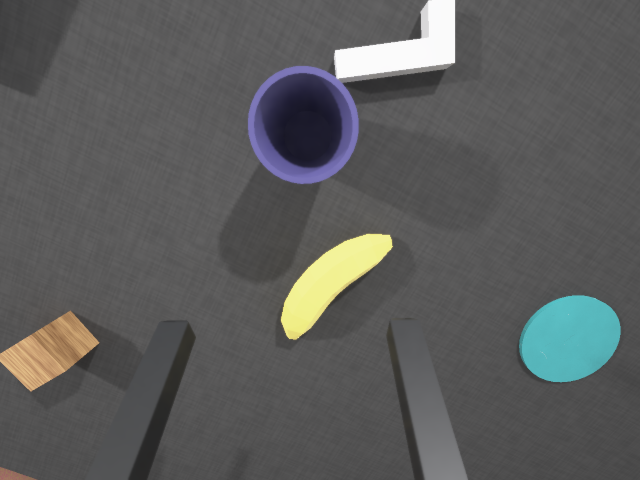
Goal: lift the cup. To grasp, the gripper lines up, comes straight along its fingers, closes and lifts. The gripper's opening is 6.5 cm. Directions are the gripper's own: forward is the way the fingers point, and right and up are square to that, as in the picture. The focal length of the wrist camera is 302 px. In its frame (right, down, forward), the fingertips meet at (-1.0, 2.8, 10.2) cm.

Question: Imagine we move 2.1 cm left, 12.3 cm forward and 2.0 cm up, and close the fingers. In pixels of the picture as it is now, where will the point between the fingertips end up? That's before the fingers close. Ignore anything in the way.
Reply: (267, 131)

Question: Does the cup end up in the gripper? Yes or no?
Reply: Yes
